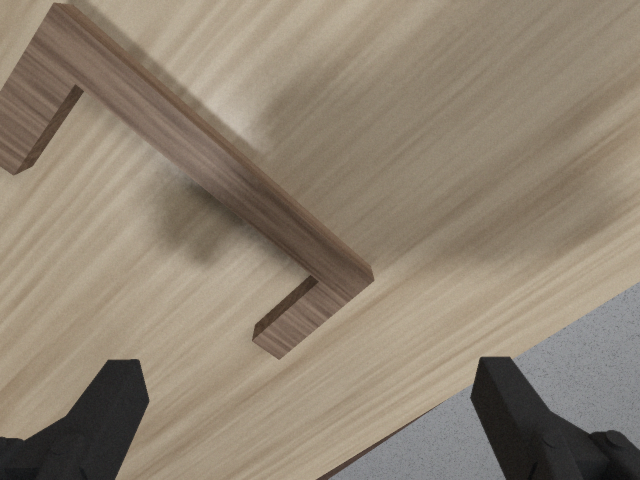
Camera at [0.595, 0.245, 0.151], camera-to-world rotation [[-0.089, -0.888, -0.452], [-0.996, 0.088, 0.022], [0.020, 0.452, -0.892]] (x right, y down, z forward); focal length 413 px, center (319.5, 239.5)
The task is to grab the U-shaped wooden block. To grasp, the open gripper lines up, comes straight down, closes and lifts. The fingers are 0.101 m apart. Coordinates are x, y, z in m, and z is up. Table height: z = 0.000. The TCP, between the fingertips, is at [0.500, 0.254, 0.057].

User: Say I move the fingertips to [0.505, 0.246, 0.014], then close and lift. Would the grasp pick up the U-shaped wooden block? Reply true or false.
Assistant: false

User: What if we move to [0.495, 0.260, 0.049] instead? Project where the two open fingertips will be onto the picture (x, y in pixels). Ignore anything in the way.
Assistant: [141, 376] and [447, 374]

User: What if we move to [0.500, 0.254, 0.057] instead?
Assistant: [145, 379] and [473, 376]
